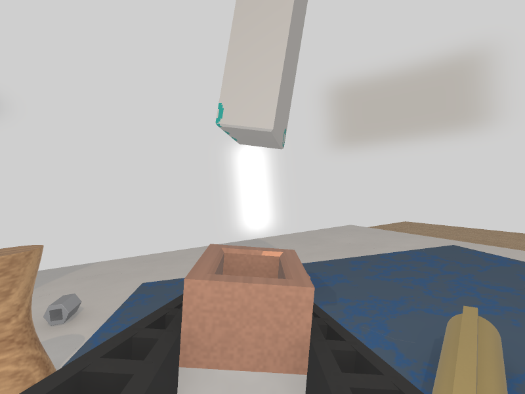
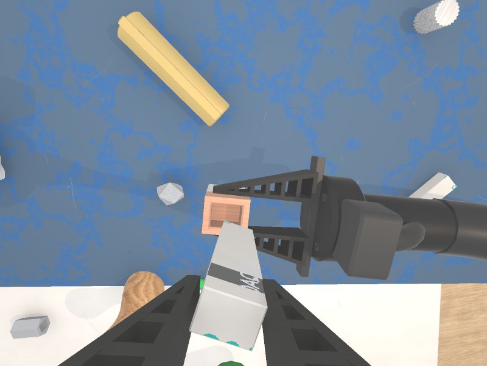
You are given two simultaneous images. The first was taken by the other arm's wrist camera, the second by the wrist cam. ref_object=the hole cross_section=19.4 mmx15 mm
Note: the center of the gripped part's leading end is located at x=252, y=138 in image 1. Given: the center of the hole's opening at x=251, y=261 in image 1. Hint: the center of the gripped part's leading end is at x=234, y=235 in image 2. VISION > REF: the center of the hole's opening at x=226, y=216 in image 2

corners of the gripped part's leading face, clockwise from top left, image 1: x=215, y=125, x=272, y=131, x=283, y=149, x=238, y=144
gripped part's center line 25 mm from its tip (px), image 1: x=271, y=25
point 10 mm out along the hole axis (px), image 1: x=254, y=219
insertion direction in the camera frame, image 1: [-0.08, 1.00, 0.06]
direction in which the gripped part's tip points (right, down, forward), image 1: [-0.16, 0.99, -0.02]
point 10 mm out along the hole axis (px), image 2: x=226, y=221
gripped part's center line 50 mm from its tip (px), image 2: x=231, y=272
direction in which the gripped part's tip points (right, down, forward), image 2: [-0.01, -0.05, 1.00]
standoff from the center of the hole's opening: 28 mm
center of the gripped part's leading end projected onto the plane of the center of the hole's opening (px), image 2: x=232, y=219
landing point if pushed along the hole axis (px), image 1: x=243, y=266

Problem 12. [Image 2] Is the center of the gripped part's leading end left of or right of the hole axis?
right

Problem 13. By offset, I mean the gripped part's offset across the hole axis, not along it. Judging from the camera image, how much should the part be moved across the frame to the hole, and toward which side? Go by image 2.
4 mm toward the left

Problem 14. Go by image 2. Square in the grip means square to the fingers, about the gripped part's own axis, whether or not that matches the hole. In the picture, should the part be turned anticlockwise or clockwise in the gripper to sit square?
anticlockwise

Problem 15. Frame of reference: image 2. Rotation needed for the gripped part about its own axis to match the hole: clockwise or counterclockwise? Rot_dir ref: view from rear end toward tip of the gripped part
counterclockwise

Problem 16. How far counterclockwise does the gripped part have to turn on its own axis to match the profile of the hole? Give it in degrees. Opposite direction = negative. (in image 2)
+13.2

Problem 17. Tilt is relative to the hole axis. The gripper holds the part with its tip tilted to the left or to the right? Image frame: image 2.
The tip is tilted to the right.

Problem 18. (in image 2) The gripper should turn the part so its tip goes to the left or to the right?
So the tip goes to the left.

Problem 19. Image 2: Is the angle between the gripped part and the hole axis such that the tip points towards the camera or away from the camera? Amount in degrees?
away, 5.8°

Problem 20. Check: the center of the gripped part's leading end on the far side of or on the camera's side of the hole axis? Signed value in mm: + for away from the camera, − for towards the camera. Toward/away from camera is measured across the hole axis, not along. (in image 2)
+2

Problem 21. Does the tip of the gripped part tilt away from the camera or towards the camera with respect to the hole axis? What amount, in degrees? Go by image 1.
towards, 4.3°

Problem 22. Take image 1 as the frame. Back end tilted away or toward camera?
away
